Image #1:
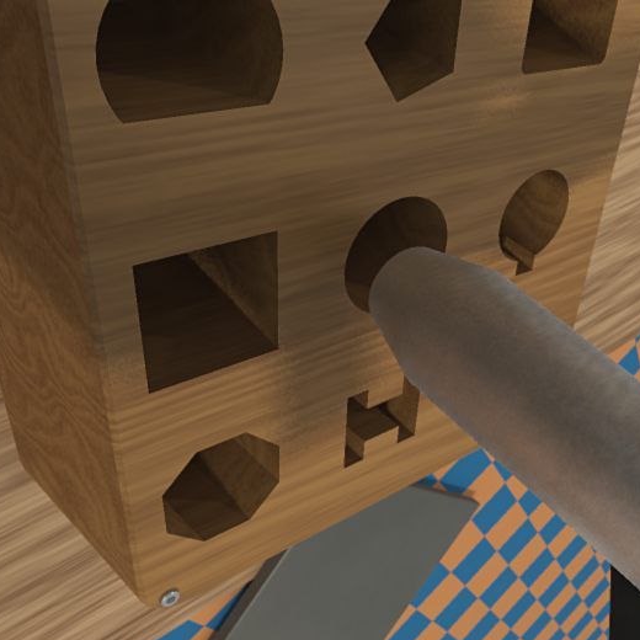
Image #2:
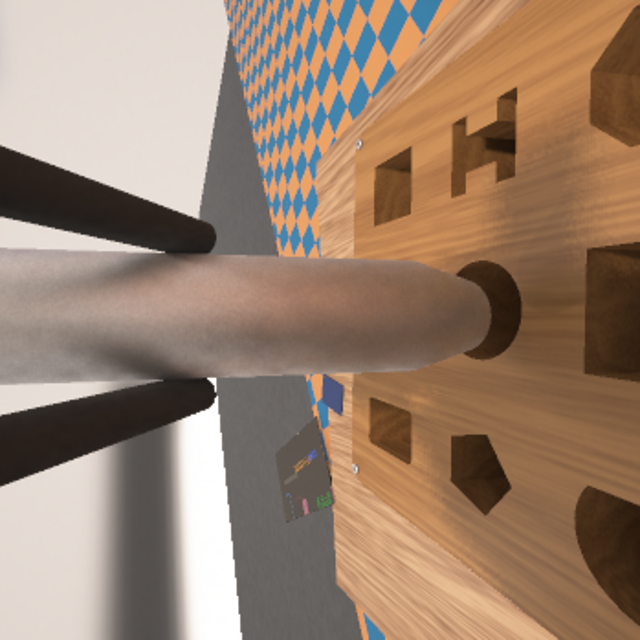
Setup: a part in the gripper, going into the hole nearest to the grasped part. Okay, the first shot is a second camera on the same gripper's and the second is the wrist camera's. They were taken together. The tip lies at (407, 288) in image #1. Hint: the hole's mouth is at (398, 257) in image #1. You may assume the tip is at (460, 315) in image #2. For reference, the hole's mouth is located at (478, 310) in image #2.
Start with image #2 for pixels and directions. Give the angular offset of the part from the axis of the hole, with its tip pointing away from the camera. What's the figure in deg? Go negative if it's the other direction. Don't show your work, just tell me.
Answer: 4

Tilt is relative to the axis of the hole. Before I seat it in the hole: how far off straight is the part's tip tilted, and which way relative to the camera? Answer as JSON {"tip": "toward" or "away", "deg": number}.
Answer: {"tip": "away", "deg": 4}

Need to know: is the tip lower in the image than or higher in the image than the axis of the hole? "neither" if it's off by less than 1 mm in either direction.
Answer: lower

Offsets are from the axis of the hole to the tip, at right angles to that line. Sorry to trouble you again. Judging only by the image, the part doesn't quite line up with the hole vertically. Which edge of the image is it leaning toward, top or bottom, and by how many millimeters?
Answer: Bottom, 1.4 mm

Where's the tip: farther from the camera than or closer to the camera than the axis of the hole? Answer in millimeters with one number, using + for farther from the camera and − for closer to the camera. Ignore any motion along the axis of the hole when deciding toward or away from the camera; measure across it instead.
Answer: -7.1

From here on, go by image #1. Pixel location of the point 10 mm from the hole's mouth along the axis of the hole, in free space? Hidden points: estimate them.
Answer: (430, 280)

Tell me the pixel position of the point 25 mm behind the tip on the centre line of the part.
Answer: (490, 357)

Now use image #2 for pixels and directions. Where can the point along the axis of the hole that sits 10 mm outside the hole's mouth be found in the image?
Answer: (444, 310)

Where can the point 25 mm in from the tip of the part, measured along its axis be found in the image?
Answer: (370, 315)

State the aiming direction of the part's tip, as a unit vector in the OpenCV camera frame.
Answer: [0.98, 0.00, 0.22]

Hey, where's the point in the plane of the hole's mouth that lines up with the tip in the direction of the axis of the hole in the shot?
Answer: (500, 315)

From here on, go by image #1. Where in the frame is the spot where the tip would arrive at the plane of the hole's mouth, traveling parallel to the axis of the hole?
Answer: (370, 260)
